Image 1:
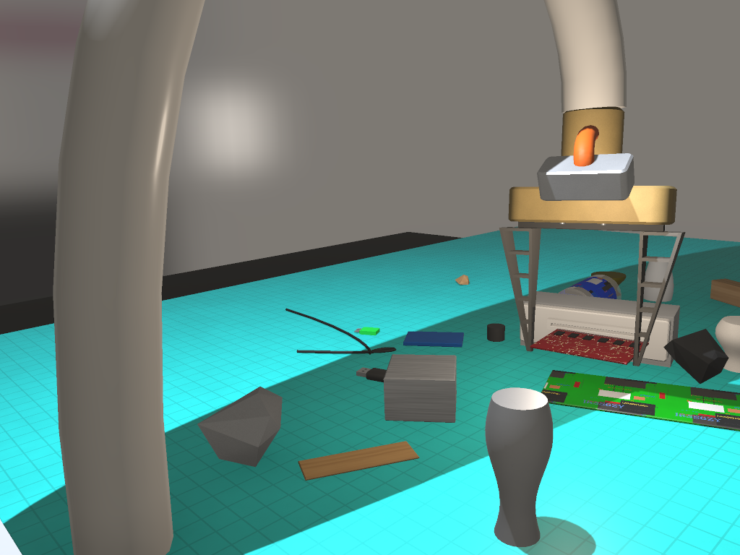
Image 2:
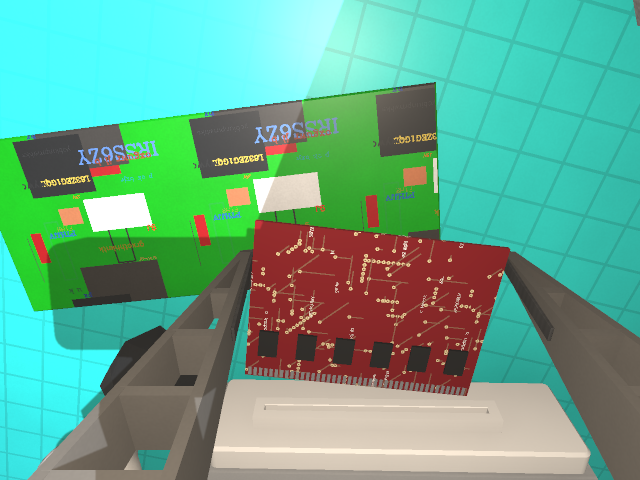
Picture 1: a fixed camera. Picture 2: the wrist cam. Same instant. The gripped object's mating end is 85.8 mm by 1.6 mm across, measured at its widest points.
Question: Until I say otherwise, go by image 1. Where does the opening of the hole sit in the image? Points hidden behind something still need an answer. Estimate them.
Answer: (595, 330)
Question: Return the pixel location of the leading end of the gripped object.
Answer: (601, 335)
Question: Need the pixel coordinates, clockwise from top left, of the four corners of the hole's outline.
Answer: (551, 323), (642, 334), (642, 337), (551, 325)
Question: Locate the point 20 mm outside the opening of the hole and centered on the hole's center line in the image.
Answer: (590, 336)
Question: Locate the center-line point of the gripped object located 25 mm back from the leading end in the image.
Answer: (591, 343)
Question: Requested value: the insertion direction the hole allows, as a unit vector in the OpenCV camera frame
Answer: [0.54, -0.20, 0.82]
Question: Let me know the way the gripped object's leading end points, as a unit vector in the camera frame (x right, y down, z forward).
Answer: [0.63, -0.20, 0.75]
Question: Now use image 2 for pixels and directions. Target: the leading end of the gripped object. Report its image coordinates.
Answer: (356, 384)
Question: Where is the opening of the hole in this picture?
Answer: (375, 408)
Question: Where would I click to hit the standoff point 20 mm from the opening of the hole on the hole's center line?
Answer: (378, 366)
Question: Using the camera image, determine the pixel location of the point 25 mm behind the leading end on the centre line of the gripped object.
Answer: (366, 329)
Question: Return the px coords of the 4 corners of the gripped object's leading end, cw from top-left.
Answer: (250, 372), (460, 393), (461, 396), (250, 375)
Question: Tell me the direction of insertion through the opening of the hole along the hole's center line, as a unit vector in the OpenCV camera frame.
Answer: [0.00, 0.92, 0.38]
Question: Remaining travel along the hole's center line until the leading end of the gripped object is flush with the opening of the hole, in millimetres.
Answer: 10.3 mm
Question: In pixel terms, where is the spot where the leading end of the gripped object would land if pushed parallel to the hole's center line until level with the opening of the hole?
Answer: (355, 405)
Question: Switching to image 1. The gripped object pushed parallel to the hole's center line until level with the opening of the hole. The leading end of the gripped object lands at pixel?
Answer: (603, 332)
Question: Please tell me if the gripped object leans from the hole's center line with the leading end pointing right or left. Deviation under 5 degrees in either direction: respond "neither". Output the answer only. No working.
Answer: Right
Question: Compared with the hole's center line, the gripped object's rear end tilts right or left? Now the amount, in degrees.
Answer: 7 degrees left
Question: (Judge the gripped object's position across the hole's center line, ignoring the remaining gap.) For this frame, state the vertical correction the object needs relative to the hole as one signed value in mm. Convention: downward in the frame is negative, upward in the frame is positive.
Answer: +1.3 mm
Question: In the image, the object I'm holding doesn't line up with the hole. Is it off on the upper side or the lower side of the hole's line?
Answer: lower
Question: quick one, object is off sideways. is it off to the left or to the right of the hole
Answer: to the right
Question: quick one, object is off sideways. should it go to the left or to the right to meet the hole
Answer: to the left
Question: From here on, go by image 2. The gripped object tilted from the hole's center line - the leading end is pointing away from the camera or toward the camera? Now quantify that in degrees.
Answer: 1 degree toward
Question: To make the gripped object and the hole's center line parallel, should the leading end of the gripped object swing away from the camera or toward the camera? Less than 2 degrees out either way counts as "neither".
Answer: neither
